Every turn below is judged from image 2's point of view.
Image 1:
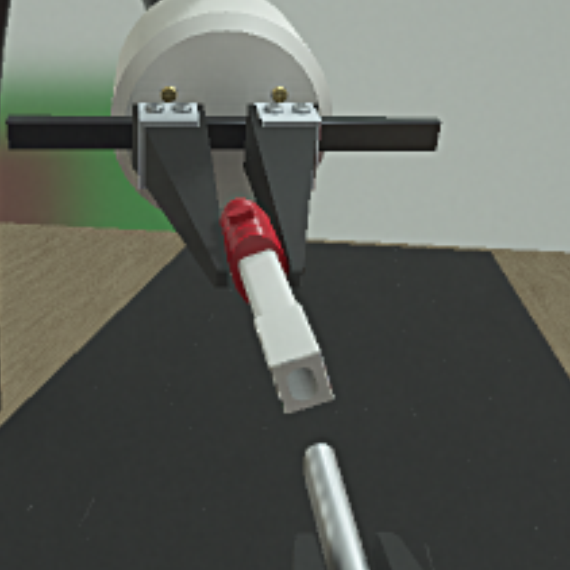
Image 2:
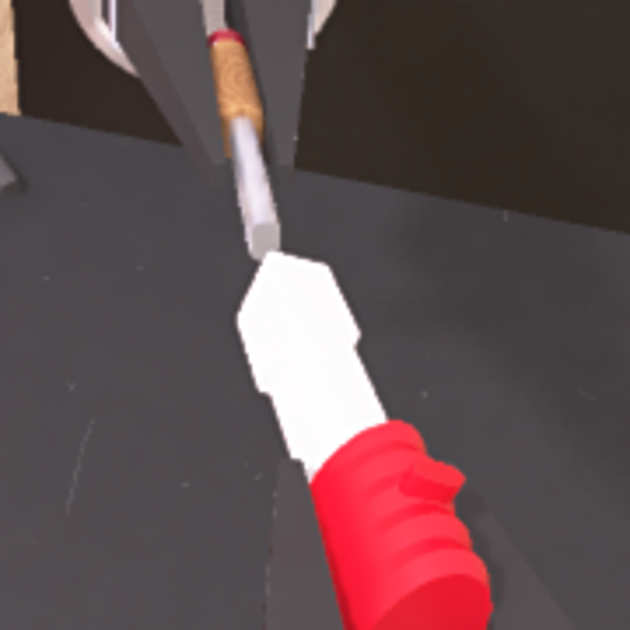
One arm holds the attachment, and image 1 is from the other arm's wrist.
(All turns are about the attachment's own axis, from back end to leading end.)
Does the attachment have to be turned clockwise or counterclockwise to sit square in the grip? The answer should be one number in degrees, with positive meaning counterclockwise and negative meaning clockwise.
19

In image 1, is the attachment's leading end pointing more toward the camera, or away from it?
toward

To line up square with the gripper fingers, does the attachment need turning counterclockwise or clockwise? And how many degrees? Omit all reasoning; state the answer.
19° counterclockwise

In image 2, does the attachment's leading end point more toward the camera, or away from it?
away
